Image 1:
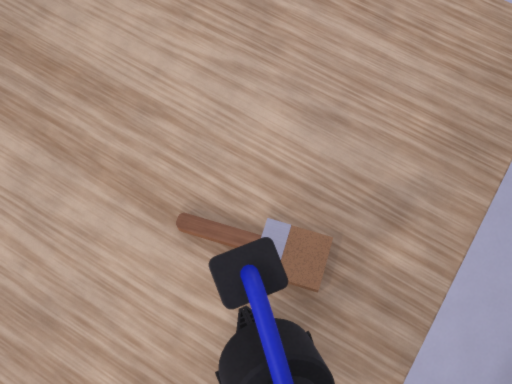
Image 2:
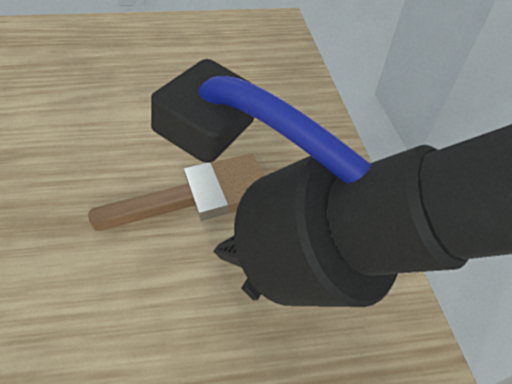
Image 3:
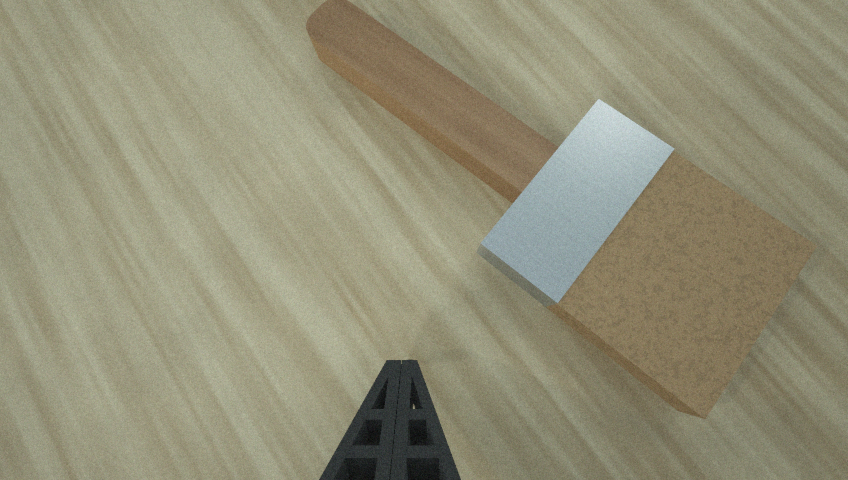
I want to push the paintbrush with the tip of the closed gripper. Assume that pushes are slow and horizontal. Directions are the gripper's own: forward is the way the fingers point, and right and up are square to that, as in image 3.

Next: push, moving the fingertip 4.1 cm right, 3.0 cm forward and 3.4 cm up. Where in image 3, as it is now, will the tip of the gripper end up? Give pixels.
(542, 209)

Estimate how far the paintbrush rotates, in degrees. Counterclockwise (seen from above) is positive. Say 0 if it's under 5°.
0
